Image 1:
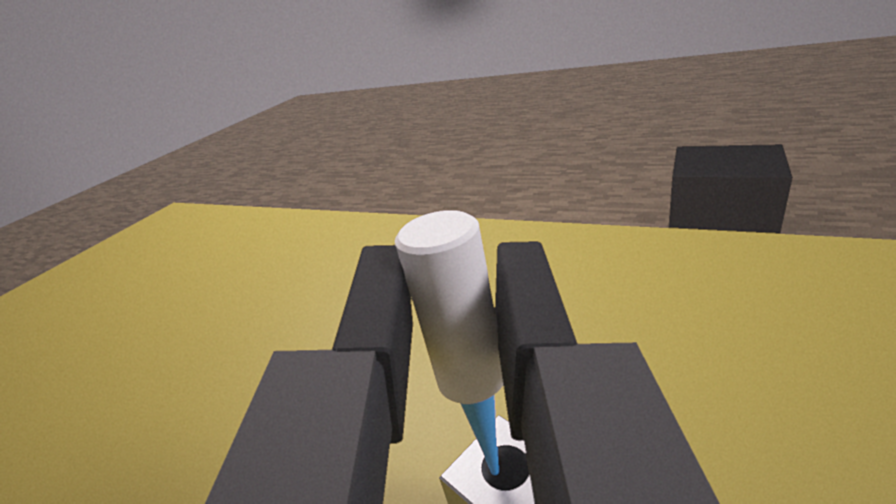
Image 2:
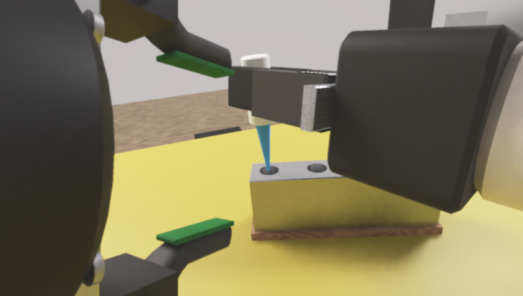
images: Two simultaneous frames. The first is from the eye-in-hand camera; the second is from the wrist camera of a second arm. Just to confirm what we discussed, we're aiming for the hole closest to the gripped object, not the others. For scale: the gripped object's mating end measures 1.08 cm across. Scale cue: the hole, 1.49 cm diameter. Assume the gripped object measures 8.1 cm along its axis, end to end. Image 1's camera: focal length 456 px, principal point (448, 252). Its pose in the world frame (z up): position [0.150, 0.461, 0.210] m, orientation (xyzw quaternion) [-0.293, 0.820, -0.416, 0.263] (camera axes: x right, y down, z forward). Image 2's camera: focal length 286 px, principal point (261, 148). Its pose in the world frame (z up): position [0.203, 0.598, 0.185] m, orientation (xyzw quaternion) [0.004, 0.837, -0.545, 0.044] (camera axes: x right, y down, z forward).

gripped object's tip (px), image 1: (494, 471)
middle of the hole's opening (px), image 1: (505, 466)
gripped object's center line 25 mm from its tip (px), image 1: (480, 412)
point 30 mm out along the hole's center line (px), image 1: (491, 399)
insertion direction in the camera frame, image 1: [0.19, 0.84, 0.52]
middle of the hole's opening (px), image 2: (269, 170)
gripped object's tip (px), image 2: (268, 170)
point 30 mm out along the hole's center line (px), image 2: (266, 132)
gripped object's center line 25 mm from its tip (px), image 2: (264, 138)
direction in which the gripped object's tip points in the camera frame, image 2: [0.12, 0.92, 0.38]
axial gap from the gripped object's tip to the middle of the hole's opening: 2 mm
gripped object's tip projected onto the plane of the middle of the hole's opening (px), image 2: (268, 172)
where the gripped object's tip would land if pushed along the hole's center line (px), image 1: (495, 476)
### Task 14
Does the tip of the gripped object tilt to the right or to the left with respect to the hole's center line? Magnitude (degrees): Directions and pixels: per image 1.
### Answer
1° right
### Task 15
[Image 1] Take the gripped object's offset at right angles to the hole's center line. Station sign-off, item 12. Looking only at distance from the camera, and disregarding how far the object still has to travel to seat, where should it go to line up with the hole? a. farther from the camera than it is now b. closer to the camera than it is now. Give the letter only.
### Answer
a
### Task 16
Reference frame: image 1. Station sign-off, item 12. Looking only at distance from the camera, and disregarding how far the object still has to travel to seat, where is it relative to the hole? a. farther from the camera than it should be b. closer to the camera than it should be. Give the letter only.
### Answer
b
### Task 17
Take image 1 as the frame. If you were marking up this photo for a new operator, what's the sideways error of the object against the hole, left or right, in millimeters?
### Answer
Left, 3 mm
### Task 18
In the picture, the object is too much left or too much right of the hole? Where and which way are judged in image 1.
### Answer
Too much left
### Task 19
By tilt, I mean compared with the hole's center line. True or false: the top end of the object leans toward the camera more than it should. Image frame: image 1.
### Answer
False
